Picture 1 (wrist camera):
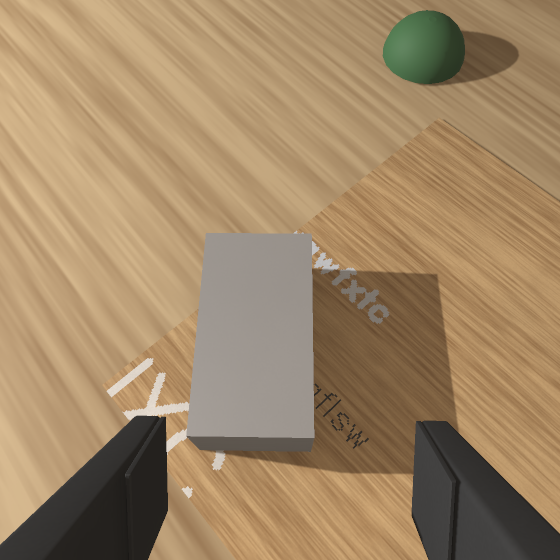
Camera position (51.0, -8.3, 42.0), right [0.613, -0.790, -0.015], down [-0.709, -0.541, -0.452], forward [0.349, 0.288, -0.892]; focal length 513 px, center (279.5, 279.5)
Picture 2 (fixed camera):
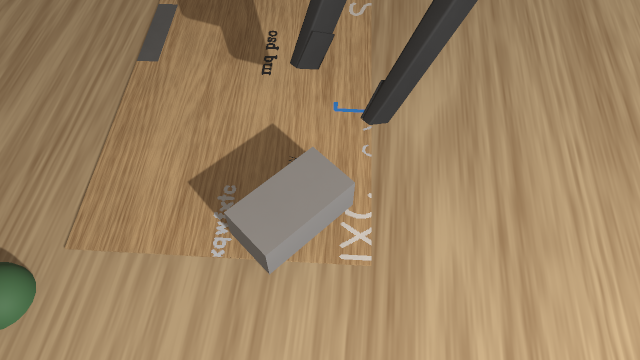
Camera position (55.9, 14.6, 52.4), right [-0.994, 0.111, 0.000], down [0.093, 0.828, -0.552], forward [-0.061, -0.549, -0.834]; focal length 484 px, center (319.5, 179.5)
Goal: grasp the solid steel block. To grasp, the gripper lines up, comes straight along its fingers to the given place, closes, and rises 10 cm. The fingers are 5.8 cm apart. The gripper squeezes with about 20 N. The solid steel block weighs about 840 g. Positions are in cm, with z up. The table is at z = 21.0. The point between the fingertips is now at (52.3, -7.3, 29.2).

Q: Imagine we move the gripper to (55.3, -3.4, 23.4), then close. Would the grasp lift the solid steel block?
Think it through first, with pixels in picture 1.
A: Open fingertips: (178, 351) and (331, 354)
Their height above the table: 2.4 cm
Way in: clear.
The fingers overlap it by 1.5 cm from their tips.
Width at the pads: 4.3 cm
Once gripped, the pads press on it head-on.
Weight: about 840 g
Center of mass: (257, 339)
The pads can hold that.
Answer: Yes

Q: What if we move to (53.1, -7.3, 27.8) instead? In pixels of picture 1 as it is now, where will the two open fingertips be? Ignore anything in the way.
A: (200, 444) and (418, 448)

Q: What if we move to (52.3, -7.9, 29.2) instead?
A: (185, 480) and (435, 485)

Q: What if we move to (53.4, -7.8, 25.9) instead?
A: (226, 456) and (421, 460)

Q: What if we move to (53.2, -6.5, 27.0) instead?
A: (185, 426) and (388, 430)
